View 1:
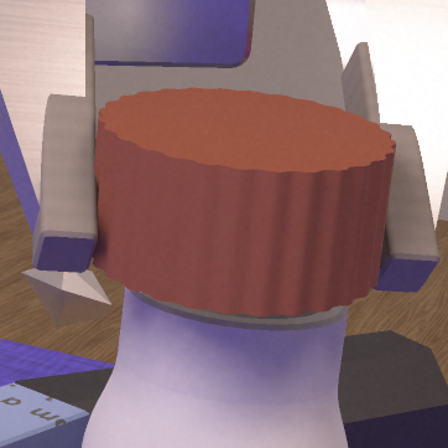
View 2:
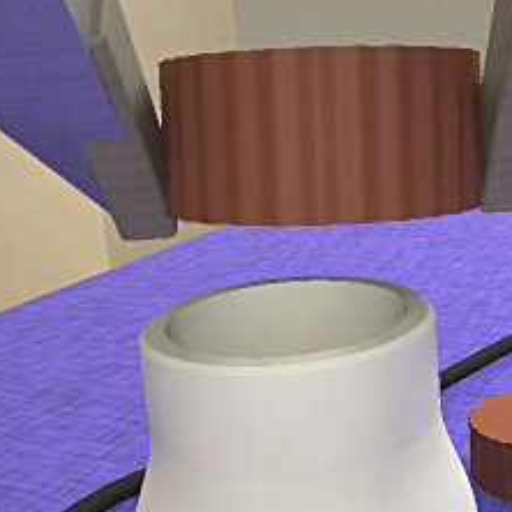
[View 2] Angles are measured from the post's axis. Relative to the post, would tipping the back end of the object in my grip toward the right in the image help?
No
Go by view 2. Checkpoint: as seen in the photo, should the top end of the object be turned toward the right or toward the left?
left
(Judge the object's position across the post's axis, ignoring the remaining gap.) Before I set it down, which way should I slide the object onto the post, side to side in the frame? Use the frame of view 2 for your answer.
Left
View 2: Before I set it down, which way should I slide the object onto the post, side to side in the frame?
Left
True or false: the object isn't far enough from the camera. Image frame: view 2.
False
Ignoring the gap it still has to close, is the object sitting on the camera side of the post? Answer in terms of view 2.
No
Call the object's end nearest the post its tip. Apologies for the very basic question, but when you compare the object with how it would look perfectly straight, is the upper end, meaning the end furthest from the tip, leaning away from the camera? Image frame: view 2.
Yes
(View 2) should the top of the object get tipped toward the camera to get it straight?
yes
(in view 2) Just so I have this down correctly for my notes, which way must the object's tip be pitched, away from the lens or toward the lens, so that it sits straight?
Away
